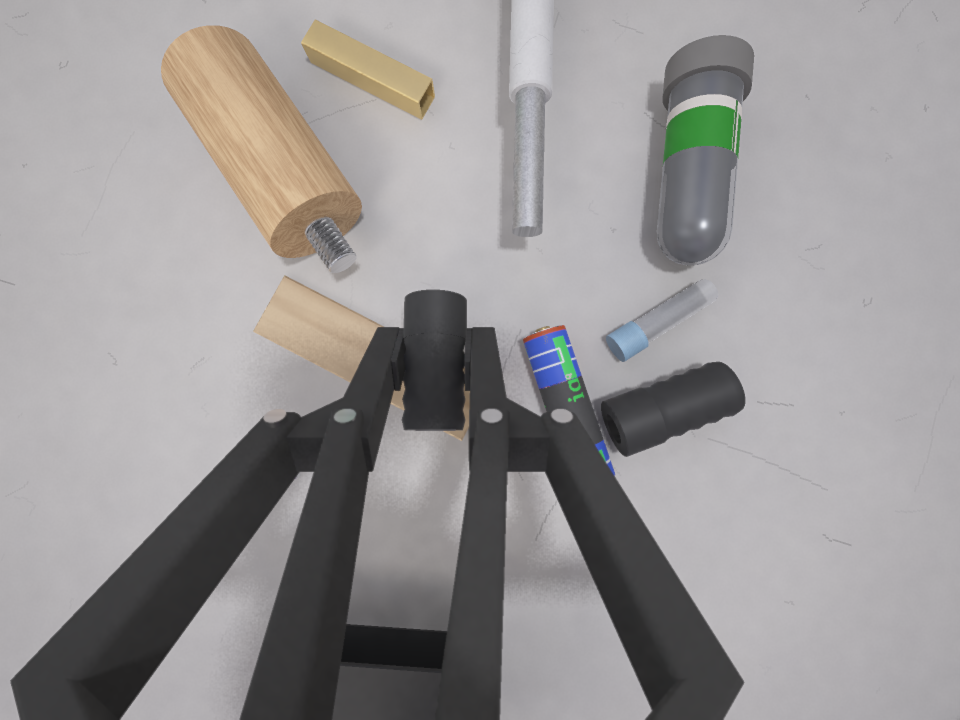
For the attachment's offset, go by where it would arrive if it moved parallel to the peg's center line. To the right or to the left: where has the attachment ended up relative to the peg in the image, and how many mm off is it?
To the left, 26.7 mm
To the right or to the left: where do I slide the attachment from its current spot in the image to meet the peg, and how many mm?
To the right, 26.7 mm
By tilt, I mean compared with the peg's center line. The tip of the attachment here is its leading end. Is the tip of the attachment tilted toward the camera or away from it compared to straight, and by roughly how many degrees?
Away from the camera, 5°
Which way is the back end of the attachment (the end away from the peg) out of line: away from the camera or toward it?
Toward it
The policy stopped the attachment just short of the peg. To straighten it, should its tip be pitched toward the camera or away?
Its tip should be pitched toward the camera.
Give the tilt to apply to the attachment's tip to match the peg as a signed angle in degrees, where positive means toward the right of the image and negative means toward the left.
+2°
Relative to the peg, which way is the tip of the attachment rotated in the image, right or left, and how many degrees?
Left, 2 degrees
